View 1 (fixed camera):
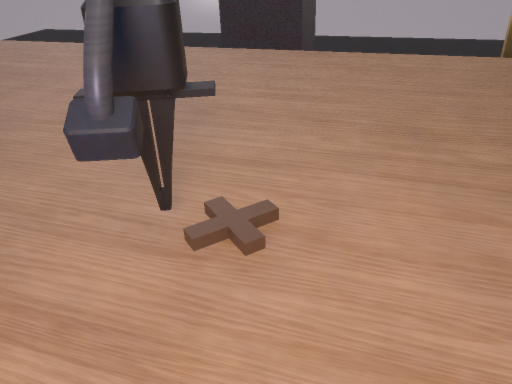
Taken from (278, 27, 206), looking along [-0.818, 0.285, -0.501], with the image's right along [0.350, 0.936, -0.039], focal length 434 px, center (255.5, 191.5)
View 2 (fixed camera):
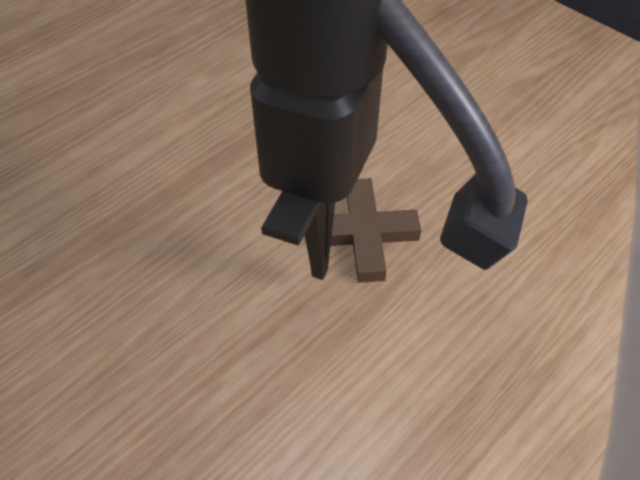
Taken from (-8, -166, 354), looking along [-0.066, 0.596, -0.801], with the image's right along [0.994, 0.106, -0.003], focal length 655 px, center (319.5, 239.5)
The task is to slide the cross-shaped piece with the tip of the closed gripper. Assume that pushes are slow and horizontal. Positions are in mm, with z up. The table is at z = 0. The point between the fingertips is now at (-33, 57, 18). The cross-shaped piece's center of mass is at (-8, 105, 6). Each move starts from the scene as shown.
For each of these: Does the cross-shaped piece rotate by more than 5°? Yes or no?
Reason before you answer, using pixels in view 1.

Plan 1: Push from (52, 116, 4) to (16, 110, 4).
Center of mass: (232, 223)
Path: (272, 265) to (247, 240)
The line of the push goes through the center of mass.
That leaves almost no lever to turn it.
Answer: No

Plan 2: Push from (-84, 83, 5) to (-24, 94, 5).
Center of mass: (232, 223)
Path: (185, 188) to (214, 217)
Looking along the push, its line passes 9 mm right of the center of mass.
Pushing on the right turns it counterclockwise.
Answer: Yes

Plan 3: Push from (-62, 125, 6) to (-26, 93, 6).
Center of mass: (232, 223)
Path: (235, 188) to (212, 215)
Looking along the push, its line passes 21 mm right of the center of mass.
Pushing on the right turns it counterclockwise.
Answer: Yes

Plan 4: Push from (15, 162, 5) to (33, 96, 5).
Center of mass: (232, 223)
Path: (307, 222) to (237, 255)
Looking along the push, its line passes 37 mm left of the center of mass.
Pushing on the left turns it clockwise.
Answer: Yes

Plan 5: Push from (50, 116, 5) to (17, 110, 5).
Center of mass: (232, 223)
Path: (271, 262) to (248, 239)
The line of the push goes through the center of mass.
That leaves almost no lever to turn it.
Answer: No

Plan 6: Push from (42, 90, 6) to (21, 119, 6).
Center of mass: (232, 223)
Path: (233, 263) to (261, 238)
Looking along the push, its line passes 32 mm right of the center of mass.
Pushing on the right turns it counterclockwise.
Answer: Yes

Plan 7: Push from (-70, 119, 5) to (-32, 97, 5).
Center of mass: (232, 223)
Path: (226, 187) to (215, 212)
Looking along the push, its line passes 19 mm right of the center of mass.
Pushing on the right turns it counterclockwise.
Answer: Yes

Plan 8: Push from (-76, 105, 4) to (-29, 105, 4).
Center of mass: (232, 223)
Path: (210, 188) to (225, 213)
The line of the push goes through the center of mass.
That leaves almost no lever to turn it.
Answer: No
